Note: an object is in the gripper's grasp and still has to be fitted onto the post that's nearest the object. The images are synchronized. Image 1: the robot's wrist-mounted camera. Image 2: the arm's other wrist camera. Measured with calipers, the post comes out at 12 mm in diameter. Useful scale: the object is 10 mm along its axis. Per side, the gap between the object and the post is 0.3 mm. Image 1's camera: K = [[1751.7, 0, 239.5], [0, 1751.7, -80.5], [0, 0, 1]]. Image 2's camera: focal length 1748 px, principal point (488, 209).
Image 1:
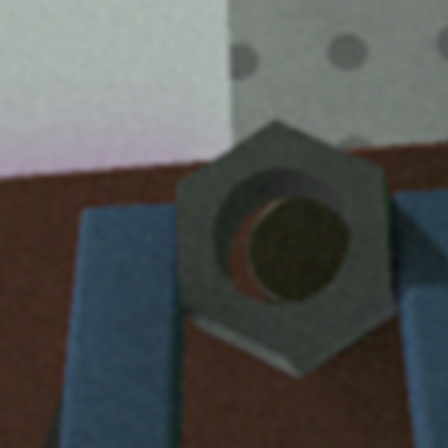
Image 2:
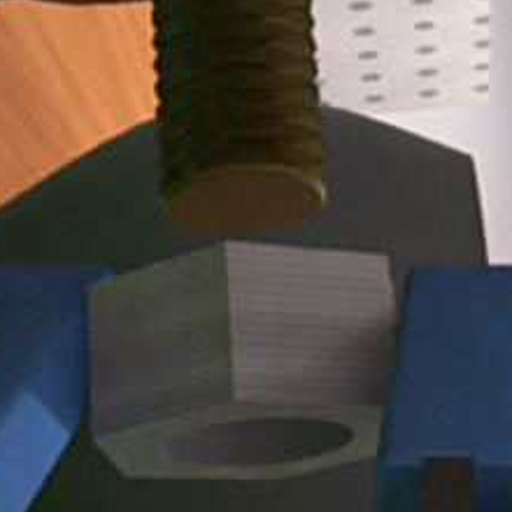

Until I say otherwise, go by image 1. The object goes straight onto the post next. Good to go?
Not yet. Move the object 2.9 mm up in the image. Then push it straight on.
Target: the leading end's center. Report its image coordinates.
(293, 260)
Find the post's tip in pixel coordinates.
(303, 249)
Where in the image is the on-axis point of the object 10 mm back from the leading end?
(281, 235)
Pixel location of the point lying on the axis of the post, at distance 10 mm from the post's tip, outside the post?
(291, 225)
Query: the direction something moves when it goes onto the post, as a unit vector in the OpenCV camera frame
[0.14, 0.40, 0.90]
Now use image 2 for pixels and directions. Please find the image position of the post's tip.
(244, 205)
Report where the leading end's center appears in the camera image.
(248, 294)
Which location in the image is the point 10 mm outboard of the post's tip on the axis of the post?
(253, 341)
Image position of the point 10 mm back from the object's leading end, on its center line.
(257, 440)
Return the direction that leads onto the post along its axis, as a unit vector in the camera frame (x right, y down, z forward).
[-0.11, -0.93, 0.35]
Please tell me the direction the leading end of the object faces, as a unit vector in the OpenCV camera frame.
[-0.11, -0.93, 0.35]
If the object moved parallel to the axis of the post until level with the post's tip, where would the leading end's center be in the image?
(242, 189)
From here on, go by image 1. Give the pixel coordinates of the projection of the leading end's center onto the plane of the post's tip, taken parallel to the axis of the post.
(302, 278)
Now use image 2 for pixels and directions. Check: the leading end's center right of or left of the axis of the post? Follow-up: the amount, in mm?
Left, 0.1 mm
